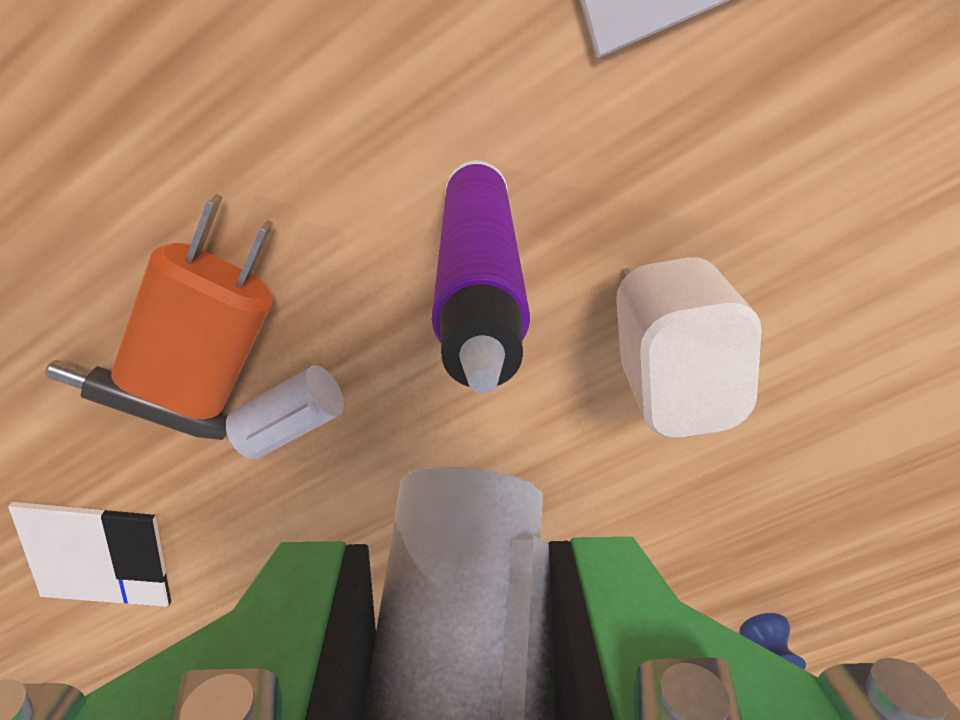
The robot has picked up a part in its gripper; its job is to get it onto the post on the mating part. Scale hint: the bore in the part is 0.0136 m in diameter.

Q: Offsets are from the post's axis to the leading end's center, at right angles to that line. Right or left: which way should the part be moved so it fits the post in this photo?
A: right
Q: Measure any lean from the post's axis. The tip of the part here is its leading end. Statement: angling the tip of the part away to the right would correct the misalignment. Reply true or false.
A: false
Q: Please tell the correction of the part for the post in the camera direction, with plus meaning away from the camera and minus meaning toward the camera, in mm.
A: -5.0 mm
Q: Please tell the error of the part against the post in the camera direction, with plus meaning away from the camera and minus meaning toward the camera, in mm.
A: +5.0 mm
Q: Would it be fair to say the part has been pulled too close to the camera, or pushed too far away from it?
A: pushed
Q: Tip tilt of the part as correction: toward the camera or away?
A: As correction, the tip should be tilted 31° away from the camera.
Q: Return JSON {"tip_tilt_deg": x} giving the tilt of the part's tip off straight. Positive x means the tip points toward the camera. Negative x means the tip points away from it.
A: {"tip_tilt_deg": 31}
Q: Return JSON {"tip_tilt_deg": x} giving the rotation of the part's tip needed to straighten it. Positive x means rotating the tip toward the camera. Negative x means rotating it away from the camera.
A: {"tip_tilt_deg": -31}
